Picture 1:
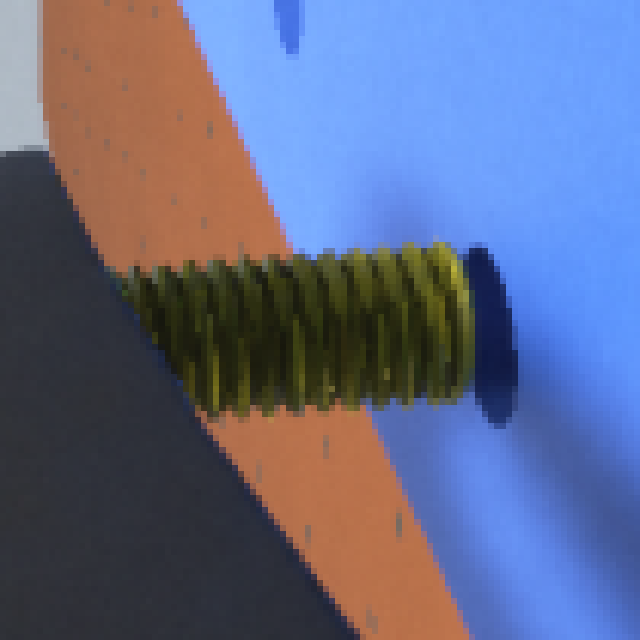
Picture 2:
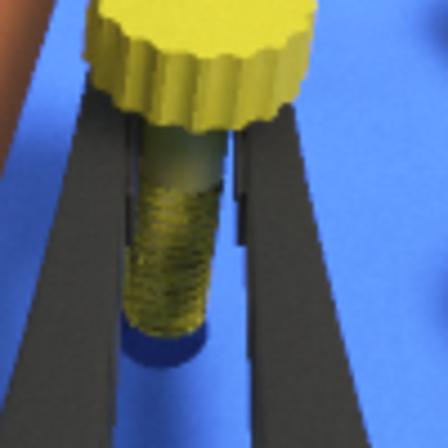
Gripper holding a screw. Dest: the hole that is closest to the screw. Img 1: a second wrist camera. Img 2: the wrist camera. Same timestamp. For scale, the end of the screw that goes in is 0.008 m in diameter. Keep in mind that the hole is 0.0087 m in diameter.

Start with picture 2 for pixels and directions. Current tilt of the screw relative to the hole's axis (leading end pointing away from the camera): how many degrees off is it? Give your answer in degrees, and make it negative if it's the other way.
0
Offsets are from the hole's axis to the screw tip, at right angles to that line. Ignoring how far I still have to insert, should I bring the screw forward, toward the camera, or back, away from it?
I should bring it forward.
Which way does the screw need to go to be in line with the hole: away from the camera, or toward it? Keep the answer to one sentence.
It needs to go toward the camera.
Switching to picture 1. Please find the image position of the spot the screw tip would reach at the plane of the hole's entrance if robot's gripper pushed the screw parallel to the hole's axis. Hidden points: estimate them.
x=477, y=319
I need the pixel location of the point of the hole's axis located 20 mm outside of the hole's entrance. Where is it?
x=52, y=386
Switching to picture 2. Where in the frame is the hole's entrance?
x=160, y=328
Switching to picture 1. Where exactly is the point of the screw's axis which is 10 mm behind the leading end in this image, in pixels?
x=236, y=337
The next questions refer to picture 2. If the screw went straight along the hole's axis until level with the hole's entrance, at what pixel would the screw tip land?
x=163, y=316
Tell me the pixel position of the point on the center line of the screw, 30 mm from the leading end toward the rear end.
x=198, y=21
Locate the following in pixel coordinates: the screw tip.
x=163, y=305
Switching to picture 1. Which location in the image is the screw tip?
x=451, y=322
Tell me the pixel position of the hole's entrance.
x=486, y=335
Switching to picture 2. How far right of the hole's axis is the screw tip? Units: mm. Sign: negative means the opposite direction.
0.2
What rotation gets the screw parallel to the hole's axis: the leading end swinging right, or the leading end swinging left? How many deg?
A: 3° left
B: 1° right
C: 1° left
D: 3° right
D
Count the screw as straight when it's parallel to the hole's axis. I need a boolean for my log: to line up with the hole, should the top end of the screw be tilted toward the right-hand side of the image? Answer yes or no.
no
